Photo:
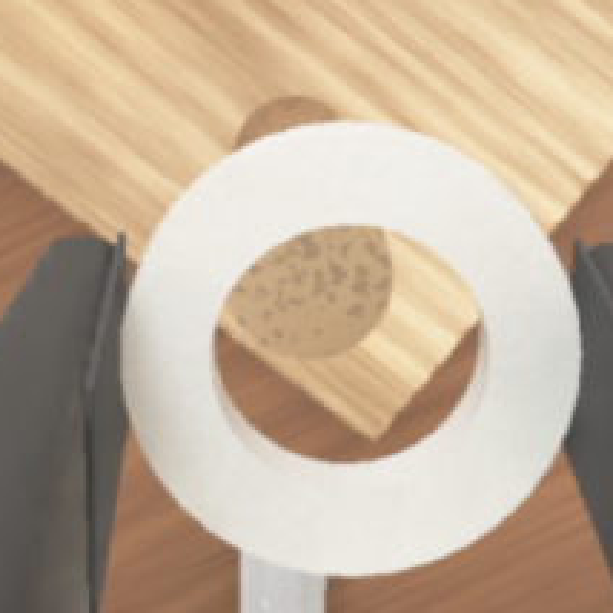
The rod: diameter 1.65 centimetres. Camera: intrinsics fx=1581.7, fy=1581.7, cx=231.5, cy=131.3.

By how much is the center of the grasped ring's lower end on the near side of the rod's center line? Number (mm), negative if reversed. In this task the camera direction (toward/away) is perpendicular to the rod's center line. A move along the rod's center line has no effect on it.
0.1
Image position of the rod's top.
[308, 278]
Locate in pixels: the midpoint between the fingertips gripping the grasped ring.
[346, 334]
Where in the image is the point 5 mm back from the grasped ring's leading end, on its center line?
[349, 356]
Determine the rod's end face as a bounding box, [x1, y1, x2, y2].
[223, 194, 393, 359]
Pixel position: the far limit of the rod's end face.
[320, 358]
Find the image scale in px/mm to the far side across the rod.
10.0
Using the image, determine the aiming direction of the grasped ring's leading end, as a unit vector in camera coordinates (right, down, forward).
[0.02, -0.17, 0.98]
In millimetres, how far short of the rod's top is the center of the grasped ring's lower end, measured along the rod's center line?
20.8 mm
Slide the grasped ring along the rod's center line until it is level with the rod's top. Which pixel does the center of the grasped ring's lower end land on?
[334, 273]
